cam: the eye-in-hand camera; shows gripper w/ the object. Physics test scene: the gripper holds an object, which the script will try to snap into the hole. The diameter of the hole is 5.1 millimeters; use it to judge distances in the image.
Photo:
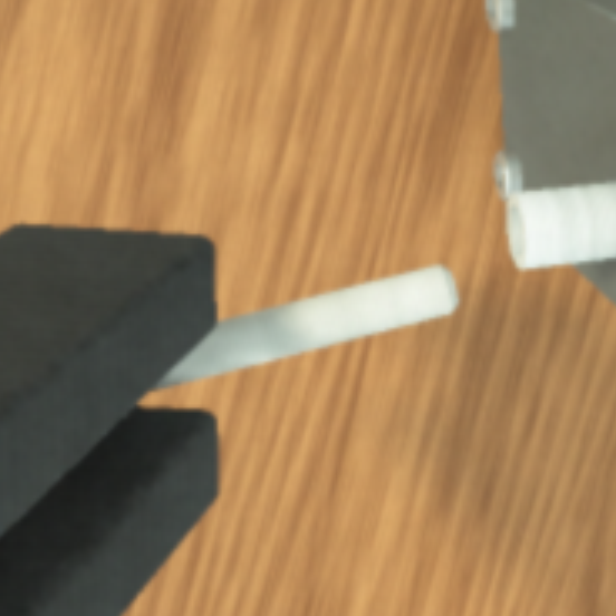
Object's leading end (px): [453, 286]
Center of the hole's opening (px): [516, 231]
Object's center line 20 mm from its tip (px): [230, 344]
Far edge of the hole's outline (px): [510, 232]
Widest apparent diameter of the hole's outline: 51 px
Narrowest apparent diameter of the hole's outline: 12 px
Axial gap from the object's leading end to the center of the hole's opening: 8.0 mm
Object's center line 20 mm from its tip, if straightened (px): [226, 315]
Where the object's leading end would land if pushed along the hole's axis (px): [538, 276]
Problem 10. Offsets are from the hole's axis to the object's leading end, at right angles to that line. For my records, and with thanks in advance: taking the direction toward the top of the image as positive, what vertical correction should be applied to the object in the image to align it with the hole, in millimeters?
+4.6 mm
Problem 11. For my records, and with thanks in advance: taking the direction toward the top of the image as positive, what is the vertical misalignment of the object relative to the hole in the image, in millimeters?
-4.6 mm
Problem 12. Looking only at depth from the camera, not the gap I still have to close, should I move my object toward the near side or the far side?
Toward the far side.
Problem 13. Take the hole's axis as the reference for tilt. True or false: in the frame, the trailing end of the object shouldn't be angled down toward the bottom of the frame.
True
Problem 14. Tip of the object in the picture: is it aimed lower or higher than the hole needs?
higher
